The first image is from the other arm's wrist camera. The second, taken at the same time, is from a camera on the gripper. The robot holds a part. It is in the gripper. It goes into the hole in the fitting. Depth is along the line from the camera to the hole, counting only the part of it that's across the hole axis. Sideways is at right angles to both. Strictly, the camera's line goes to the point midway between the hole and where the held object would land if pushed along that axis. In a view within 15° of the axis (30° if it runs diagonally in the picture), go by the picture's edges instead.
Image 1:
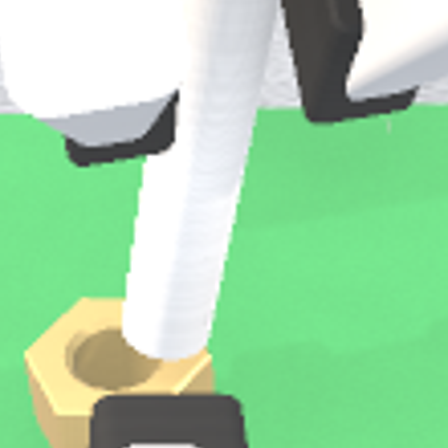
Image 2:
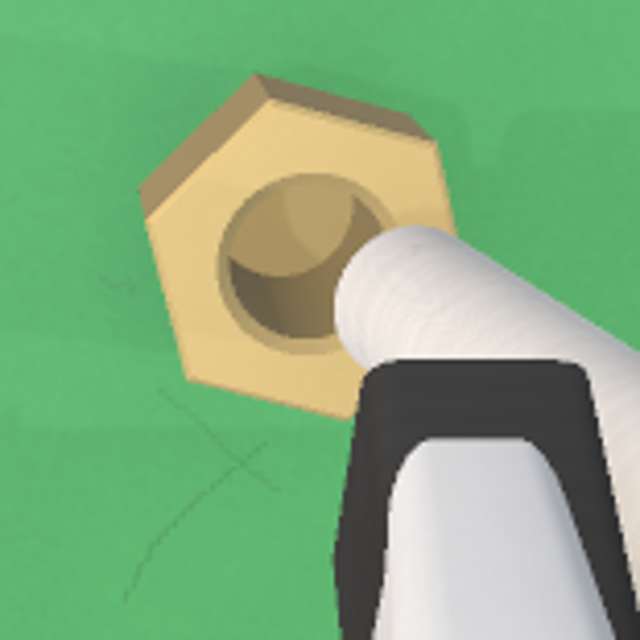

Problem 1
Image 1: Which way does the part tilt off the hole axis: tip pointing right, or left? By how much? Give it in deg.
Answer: left, 11°

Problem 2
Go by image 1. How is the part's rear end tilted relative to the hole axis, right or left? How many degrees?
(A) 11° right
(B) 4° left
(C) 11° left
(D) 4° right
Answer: A

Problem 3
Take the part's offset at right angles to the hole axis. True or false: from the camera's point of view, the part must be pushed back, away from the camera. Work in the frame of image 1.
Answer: True

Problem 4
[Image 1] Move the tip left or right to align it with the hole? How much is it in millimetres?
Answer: left, 6.0 mm

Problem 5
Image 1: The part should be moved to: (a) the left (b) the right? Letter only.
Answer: a

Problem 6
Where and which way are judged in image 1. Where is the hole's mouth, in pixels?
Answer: (115, 352)

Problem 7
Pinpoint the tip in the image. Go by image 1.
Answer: (165, 328)

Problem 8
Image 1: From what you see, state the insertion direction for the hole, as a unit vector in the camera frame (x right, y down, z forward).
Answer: [0.15, 0.66, 0.74]

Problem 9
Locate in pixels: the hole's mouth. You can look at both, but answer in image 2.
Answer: (310, 265)

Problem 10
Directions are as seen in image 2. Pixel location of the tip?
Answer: (409, 302)

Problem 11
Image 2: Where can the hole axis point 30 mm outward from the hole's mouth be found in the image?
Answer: (374, 395)

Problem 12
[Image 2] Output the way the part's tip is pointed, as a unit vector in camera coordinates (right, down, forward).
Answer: [-0.19, -0.32, 0.93]

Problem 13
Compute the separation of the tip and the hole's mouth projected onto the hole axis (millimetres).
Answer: 3.9 mm

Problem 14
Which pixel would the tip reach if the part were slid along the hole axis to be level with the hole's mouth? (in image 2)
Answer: (400, 287)

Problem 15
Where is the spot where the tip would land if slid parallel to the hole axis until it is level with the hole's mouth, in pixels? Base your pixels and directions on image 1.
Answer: (167, 353)

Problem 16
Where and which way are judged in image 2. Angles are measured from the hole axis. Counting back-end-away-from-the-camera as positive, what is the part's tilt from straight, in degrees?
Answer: 7 degrees
